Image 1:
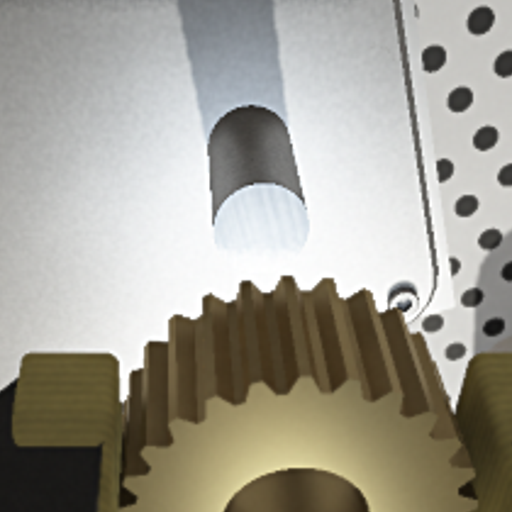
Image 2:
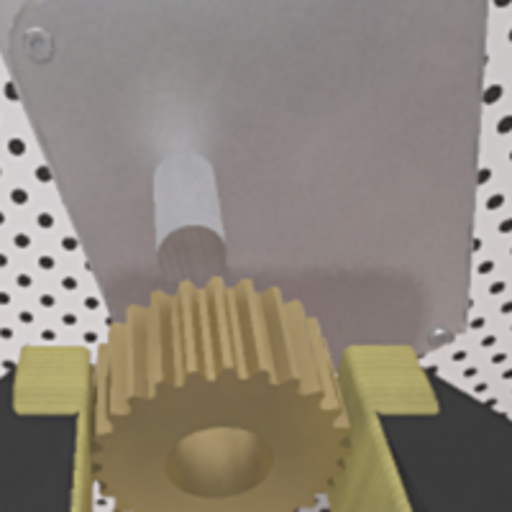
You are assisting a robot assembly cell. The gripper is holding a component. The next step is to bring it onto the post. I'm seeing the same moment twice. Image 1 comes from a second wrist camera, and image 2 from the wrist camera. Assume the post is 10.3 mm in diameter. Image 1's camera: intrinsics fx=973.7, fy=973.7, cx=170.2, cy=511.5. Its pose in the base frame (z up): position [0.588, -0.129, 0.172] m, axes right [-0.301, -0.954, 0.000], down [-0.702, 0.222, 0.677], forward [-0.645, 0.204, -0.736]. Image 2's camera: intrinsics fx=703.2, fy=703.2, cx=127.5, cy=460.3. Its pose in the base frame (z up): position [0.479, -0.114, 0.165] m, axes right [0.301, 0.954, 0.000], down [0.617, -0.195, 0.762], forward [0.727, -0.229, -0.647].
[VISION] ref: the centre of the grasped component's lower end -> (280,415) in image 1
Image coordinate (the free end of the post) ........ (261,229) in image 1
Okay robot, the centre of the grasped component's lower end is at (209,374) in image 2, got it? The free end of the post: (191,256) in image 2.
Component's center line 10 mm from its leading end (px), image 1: (290,491)
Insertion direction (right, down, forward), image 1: [0.00, -0.68, 0.74]
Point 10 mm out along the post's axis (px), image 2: (195,297)
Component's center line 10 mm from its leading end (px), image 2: (215,437)
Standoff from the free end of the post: 29.0 mm
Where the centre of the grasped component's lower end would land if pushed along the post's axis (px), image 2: (194,238)
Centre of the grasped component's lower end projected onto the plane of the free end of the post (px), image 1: (258,255)

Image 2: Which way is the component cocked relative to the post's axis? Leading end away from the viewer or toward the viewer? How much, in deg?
0°

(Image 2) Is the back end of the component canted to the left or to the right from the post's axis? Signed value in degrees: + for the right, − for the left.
0

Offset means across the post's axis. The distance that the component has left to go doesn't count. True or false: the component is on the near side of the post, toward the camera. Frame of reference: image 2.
True

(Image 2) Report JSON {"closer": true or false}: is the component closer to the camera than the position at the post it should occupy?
{"closer": true}

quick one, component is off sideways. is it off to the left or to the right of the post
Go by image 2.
to the right
